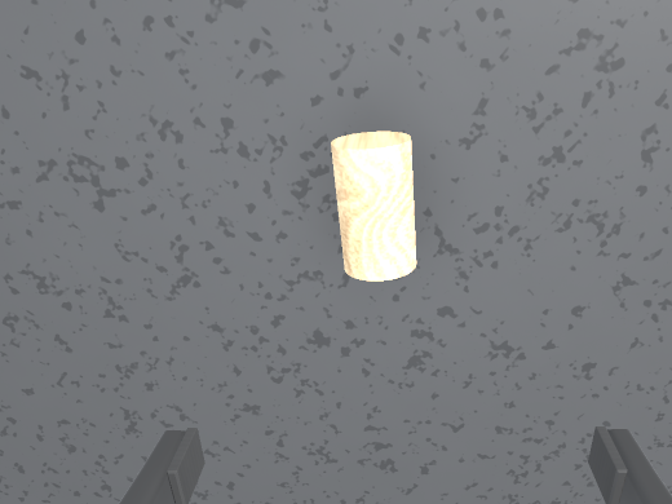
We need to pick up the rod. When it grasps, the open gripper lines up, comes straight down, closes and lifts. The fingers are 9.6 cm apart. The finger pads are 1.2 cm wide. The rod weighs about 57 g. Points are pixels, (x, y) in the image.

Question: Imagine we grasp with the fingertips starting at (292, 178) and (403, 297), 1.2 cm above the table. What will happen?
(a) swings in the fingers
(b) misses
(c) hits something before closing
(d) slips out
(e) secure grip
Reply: d
